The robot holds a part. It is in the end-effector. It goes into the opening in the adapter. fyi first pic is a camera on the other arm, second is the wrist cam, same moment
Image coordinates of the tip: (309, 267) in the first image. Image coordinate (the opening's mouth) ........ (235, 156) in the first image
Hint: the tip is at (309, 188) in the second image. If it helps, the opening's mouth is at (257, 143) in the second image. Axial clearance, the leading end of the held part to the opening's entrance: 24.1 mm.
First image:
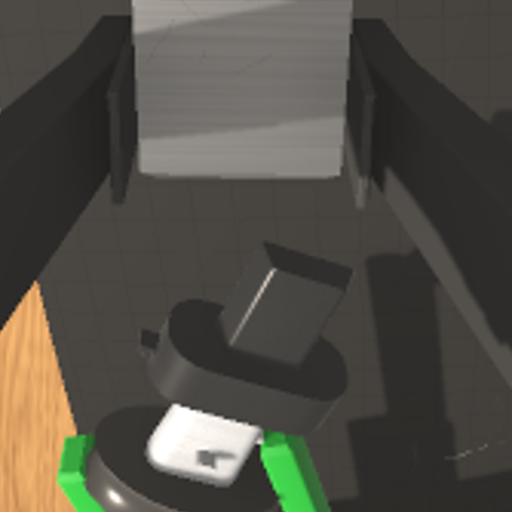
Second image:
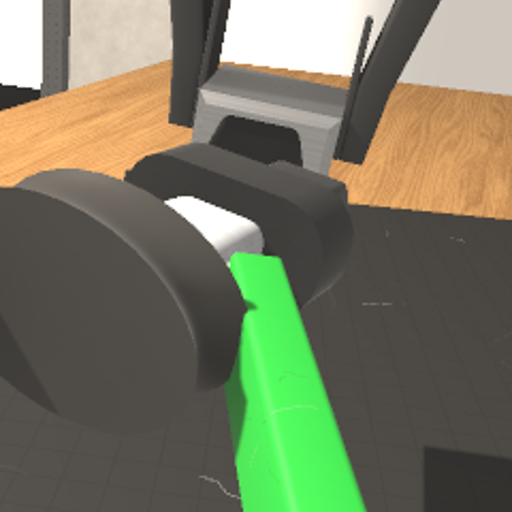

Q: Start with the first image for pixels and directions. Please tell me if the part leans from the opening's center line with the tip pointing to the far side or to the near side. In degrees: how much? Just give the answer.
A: 1° to the far side
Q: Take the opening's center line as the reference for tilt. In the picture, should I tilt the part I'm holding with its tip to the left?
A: Yes
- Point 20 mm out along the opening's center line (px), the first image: (234, 248)
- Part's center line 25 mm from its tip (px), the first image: (256, 355)
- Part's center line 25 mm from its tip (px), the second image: (245, 218)
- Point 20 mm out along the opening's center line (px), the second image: (243, 169)
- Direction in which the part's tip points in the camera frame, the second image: [0.57, -0.27, 0.78]
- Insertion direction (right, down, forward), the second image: [0.23, -0.39, 0.89]
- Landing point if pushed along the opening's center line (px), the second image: (318, 154)
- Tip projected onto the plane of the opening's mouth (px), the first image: (316, 158)
